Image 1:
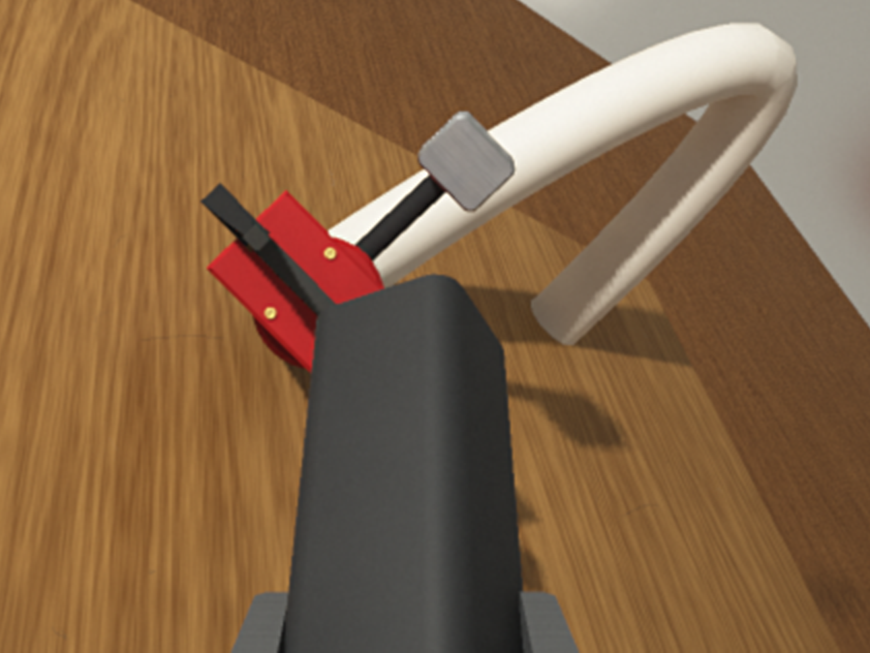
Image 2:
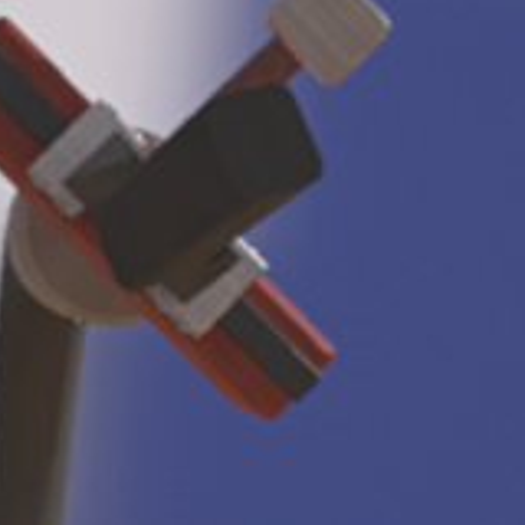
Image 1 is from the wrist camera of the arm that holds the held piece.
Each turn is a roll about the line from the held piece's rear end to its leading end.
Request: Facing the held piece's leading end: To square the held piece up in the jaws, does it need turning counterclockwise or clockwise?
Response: Counterclockwise

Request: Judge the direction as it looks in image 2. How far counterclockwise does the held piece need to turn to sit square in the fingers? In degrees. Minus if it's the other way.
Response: 26.3

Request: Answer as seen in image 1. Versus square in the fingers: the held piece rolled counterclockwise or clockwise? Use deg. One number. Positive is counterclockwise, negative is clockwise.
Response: 26.3
